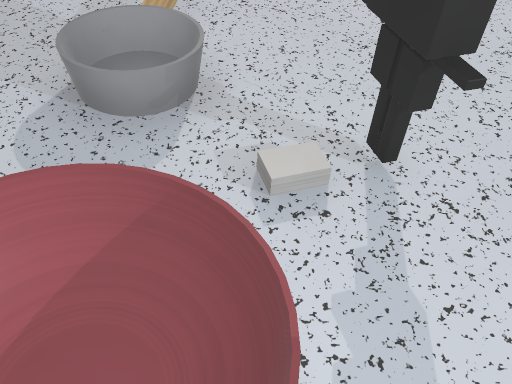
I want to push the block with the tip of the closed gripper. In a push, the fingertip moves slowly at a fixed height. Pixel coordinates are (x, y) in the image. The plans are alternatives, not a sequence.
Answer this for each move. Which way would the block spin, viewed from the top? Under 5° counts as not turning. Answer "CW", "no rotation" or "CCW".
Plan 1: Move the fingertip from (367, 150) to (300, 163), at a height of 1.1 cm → no rotation
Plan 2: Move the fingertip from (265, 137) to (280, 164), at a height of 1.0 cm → CCW
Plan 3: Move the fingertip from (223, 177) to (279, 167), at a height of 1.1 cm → no rotation
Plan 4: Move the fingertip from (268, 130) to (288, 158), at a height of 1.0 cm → no rotation
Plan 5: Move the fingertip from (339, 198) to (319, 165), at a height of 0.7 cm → CCW
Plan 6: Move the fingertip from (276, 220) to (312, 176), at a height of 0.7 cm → CCW
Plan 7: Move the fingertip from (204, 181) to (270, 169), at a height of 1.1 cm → no rotation
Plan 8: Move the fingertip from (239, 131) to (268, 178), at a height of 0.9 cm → CCW
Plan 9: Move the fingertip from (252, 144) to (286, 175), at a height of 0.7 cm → CCW
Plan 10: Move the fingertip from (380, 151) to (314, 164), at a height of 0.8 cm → no rotation
